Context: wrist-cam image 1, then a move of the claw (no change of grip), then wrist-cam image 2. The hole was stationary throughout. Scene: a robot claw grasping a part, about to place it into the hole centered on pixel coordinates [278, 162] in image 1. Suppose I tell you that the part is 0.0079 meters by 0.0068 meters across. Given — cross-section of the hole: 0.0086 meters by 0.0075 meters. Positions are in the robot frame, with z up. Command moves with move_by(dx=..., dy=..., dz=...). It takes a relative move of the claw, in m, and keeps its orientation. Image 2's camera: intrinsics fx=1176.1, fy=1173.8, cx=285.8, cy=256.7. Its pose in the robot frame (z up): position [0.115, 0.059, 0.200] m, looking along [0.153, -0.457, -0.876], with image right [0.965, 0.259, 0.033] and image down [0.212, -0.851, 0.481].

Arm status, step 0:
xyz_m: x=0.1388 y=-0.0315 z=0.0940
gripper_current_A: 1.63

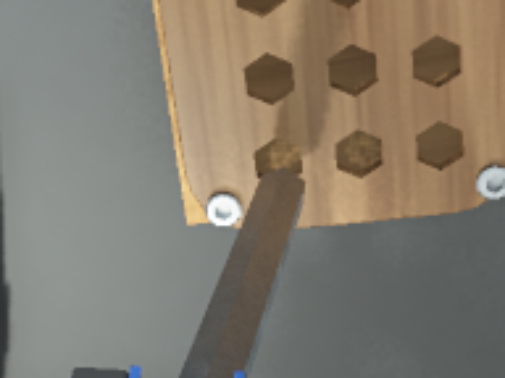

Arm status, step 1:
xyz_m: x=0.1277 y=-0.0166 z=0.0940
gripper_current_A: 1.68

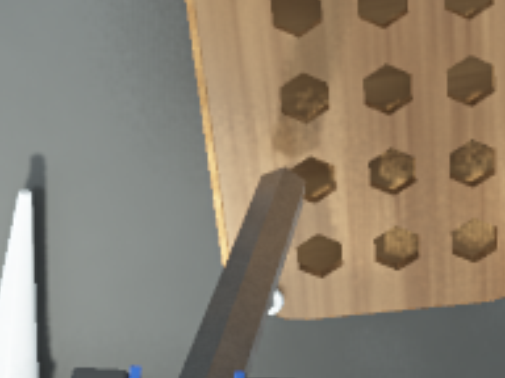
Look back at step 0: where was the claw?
x=0.1388 y=-0.0315 z=0.0940
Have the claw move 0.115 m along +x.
move_by(dx=0.1150, dy=0.0000, dz=0.0000)
